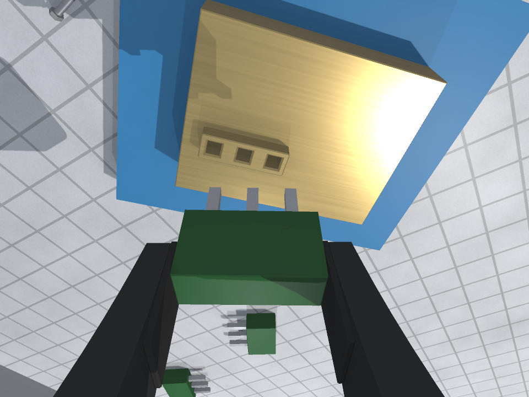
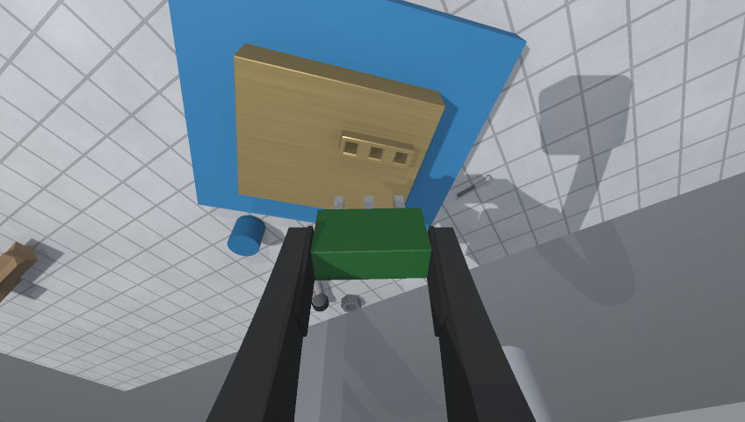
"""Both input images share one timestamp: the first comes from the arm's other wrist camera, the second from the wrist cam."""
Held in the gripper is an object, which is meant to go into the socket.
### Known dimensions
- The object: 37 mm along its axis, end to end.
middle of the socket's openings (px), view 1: [243, 156]
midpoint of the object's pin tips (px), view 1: [252, 192]
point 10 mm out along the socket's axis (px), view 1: [242, 170]
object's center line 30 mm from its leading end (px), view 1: [250, 268]
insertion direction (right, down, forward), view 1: [-0.02, -0.62, 0.78]
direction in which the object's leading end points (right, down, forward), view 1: [-0.01, -0.68, 0.73]
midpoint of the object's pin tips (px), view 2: [368, 199]
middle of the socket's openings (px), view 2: [376, 154]
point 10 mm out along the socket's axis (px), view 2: [377, 166]
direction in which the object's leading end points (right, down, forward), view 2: [-0.03, -0.60, 0.80]
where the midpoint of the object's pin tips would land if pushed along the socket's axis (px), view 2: [367, 161]
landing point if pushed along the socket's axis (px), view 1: [254, 147]
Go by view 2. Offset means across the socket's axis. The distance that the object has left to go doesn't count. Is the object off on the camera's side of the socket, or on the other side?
the other side
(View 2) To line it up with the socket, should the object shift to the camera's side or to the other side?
the camera's side
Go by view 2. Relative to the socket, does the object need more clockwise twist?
Yes.
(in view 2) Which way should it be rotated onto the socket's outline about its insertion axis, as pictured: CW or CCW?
CW
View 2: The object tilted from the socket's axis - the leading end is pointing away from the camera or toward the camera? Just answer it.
away
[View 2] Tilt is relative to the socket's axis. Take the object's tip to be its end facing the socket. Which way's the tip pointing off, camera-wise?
Away from the camera.
